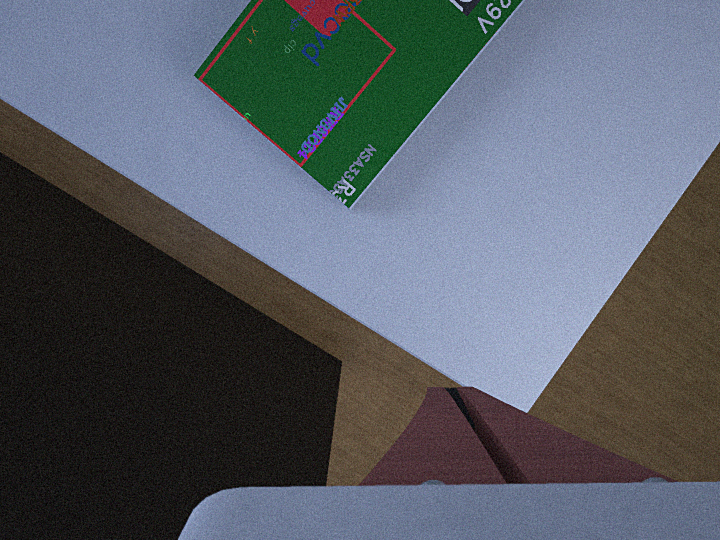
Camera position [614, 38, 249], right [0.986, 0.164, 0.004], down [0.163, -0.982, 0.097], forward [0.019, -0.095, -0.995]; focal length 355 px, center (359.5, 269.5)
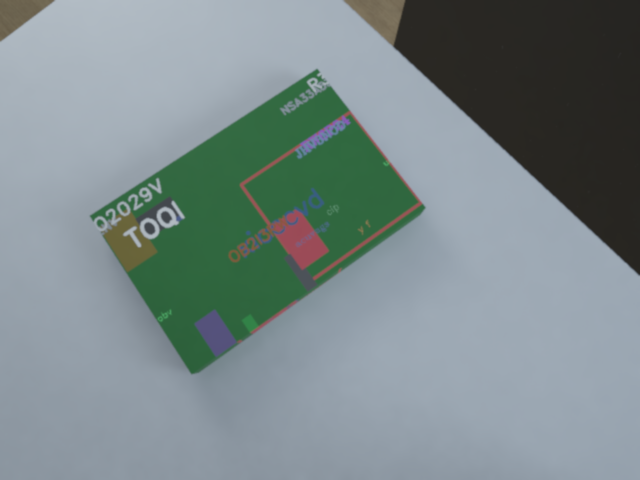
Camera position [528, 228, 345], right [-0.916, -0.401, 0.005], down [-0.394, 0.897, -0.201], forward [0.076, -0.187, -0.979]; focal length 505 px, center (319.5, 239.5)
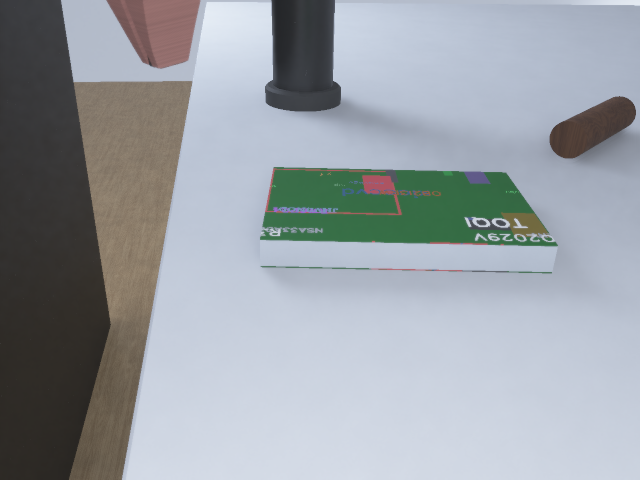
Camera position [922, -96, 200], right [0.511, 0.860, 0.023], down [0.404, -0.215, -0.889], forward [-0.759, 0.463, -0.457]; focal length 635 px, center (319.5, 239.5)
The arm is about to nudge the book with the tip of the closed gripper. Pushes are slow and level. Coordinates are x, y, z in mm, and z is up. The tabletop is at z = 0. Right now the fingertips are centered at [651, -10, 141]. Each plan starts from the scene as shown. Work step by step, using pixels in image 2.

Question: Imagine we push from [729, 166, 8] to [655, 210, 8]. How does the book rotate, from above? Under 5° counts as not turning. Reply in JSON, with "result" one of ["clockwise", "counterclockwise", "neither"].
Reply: Center of mass: [260, 215]
Path: [92, 145] to [157, 243]
Looking along the push, its line passes 67 mm right of the center of mass.
Pushing on the right turns it counterclockwise.
Answer: {"result": "counterclockwise"}

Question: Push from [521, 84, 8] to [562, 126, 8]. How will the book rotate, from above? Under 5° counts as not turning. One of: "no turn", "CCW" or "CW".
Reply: Center of mass: [260, 215]
Path: [408, 157] to [332, 186]
Looking along the push, its line passes 1 mm right of the center of mass.
That leaves almost no lever to turn it.
Answer: no turn

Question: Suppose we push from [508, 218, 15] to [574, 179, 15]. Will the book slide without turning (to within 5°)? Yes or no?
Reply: Center of mass: [260, 215]
Path: [353, 342] to [284, 246]
Looking along the push, its line passes 1 mm right of the center of mass.
That leaves almost no lever to turn it.
Answer: Yes

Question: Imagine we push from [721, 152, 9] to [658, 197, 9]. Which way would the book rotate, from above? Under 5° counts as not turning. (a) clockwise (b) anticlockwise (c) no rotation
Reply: Center of mass: [260, 215]
Path: [112, 132] to [162, 223]
Looking along the push, its line passes 60 mm right of the center of mass.
Pushing on the right turns it counterclockwise.
Answer: b

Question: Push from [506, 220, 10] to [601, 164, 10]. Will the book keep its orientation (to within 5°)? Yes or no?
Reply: Center of mass: [260, 215]
Path: [353, 346] to [257, 212]
The line of the push goes through the center of mass.
That leaves almost no lever to turn it.
Answer: Yes

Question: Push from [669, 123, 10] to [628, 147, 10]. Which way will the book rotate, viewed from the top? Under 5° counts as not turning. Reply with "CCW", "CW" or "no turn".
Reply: Center of mass: [260, 215]
Path: [196, 123] to [232, 175]
Looking along the push, its line passes 1 mm left of the center of mass.
That leaves almost no lever to turn it.
Answer: no turn

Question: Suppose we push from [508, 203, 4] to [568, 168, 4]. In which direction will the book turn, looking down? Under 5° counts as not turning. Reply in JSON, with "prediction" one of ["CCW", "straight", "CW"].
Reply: Center of mass: [260, 215]
Path: [360, 321] to [300, 238]
Looking along the push, its line passes 14 mm right of the center of mass.
Pushing on the right turns it counterclockwise.
Answer: {"prediction": "CCW"}
